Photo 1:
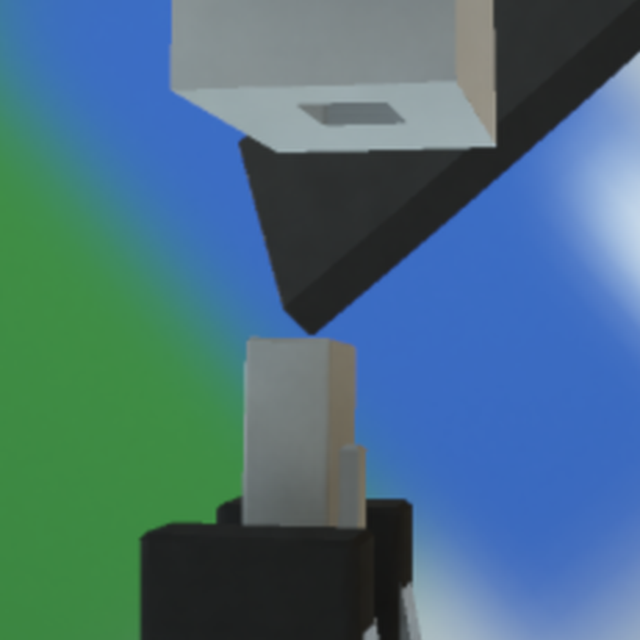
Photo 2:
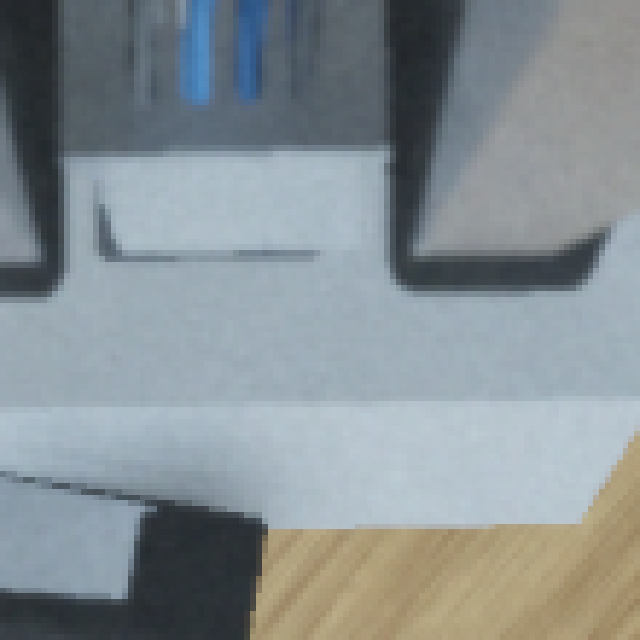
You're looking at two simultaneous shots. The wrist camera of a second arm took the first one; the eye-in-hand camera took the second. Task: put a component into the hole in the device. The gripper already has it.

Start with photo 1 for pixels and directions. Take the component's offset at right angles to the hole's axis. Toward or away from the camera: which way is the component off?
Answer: Away from the camera

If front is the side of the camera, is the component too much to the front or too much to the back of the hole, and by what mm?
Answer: Too much to the back, 2 mm.

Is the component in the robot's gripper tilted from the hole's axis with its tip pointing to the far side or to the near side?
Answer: Far side

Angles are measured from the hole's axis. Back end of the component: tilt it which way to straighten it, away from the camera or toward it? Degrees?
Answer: Away from the camera, 2°

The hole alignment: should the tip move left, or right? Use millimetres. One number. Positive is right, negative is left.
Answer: +4
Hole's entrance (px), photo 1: (353, 114)
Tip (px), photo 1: (303, 341)
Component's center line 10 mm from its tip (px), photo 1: (300, 471)
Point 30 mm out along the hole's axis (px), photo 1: (355, 510)
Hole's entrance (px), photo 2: (209, 192)
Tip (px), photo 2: (242, 180)
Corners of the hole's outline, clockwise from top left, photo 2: (94, 127), (323, 124), (326, 258), (94, 261)
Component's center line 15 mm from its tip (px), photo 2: (225, 83)
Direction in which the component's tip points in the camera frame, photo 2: [-0.01, 0.25, 0.97]
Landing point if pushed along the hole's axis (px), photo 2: (242, 274)
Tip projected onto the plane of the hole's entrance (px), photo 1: (303, 118)
